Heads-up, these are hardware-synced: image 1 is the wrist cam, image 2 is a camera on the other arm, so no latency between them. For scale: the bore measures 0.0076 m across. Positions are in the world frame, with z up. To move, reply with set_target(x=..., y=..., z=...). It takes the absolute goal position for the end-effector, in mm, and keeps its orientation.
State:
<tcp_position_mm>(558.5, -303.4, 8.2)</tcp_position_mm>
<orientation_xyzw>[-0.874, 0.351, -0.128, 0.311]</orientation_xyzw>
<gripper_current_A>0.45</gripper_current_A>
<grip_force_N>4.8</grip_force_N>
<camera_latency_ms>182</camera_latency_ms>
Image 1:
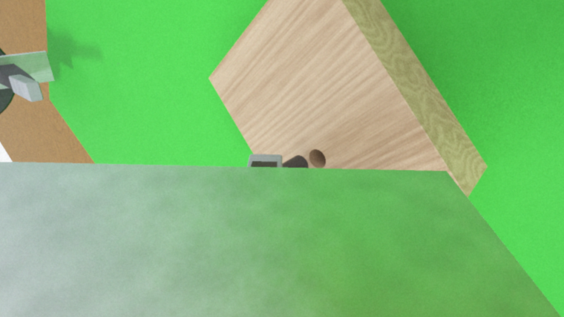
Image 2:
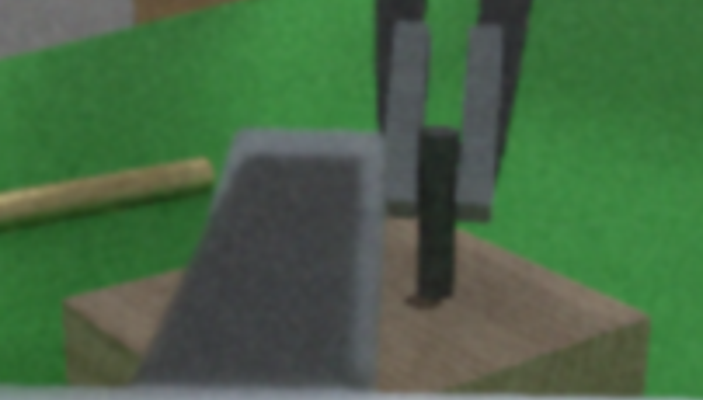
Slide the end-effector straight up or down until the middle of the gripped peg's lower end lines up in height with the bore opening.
set_target(x=558.5, y=-303.4, z=4.3)
